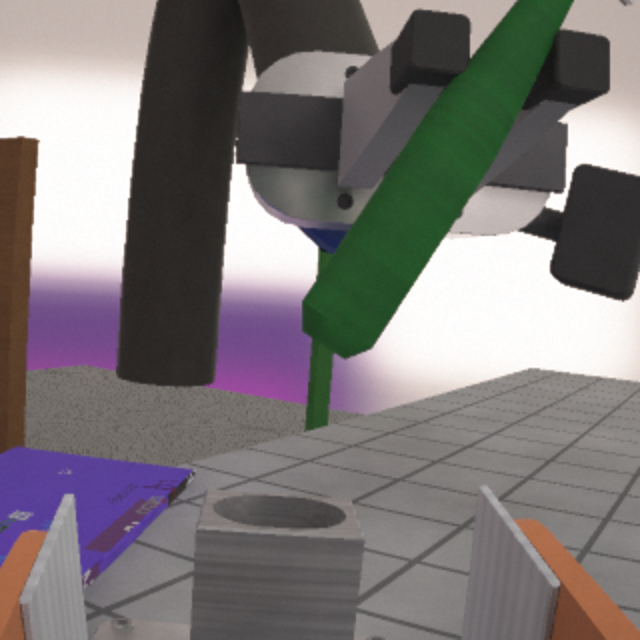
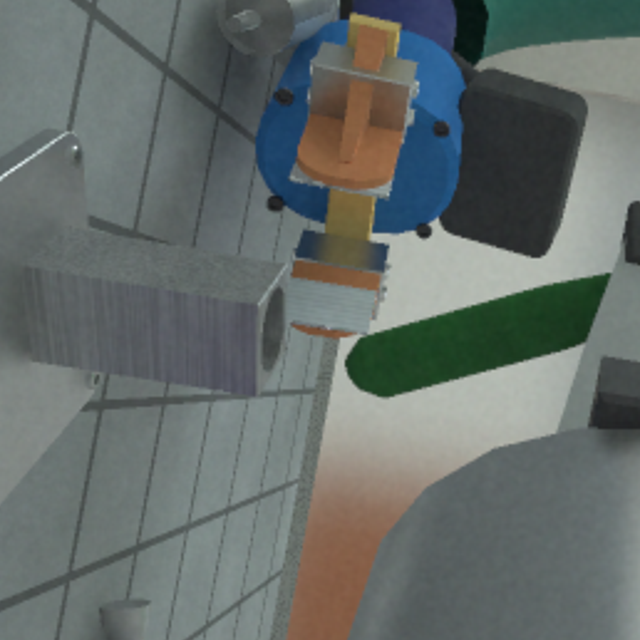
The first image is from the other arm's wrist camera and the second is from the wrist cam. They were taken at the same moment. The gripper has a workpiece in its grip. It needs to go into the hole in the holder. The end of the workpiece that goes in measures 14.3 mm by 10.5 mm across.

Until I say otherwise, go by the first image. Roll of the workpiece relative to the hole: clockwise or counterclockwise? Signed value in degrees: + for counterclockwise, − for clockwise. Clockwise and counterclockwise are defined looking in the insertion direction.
20

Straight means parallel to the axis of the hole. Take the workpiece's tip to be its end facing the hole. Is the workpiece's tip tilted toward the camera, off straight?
Yes.

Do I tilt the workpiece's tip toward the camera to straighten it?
No.

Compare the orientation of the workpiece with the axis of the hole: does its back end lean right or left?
right

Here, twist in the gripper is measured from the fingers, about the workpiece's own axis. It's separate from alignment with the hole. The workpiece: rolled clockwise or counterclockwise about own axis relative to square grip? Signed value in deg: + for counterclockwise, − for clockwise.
21

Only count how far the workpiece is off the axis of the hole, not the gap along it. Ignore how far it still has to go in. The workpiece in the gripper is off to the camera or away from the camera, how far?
Away from the camera, 20.2 mm.

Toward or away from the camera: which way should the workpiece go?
Toward the camera
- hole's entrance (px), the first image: (279, 511)
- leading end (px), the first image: (323, 345)
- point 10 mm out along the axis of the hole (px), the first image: (285, 444)
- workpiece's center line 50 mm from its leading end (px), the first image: (483, 101)
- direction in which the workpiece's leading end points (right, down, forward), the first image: [-0.55, 0.83, 0.05]
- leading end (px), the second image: (356, 372)
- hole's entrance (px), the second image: (273, 329)
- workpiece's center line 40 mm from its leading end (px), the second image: (541, 321)
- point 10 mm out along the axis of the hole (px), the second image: (320, 337)
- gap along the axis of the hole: 22.5 mm
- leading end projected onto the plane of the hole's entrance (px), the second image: (242, 354)
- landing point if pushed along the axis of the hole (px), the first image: (312, 478)

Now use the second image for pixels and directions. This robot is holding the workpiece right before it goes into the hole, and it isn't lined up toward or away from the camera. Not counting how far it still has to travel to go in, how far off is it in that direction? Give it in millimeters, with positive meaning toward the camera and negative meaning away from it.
+19.8 mm

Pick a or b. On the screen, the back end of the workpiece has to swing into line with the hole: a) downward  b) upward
a

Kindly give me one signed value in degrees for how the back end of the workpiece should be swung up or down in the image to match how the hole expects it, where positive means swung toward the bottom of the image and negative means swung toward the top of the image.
+23°
